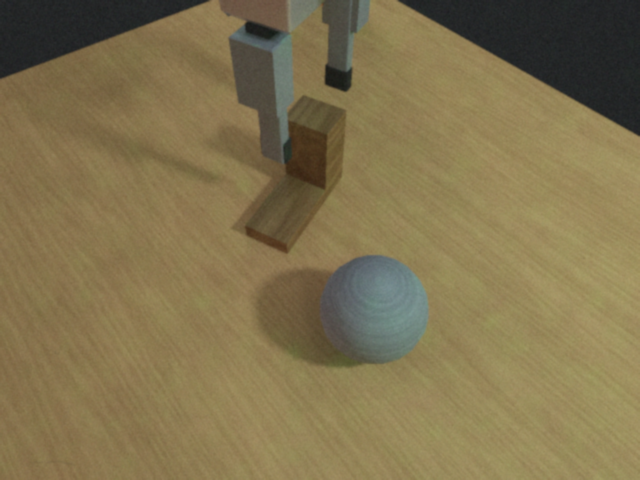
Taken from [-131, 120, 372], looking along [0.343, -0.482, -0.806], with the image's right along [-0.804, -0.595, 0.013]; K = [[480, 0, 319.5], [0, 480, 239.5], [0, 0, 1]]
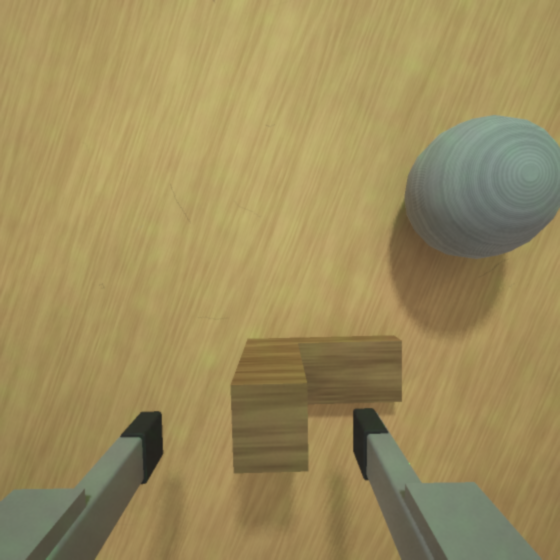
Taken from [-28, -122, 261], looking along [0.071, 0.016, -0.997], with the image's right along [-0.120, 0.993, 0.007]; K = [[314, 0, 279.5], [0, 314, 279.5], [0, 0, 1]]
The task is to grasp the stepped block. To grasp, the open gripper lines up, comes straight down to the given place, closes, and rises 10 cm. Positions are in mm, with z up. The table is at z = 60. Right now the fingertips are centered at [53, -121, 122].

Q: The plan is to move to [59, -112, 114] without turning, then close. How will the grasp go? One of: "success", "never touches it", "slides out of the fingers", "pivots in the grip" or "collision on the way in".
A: success

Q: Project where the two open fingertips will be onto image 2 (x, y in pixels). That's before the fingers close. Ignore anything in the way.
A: [187, 437] and [365, 434]

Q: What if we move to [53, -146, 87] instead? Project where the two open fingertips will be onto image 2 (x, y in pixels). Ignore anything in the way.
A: [142, 394] and [295, 392]

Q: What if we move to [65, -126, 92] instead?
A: [171, 423] and [328, 420]
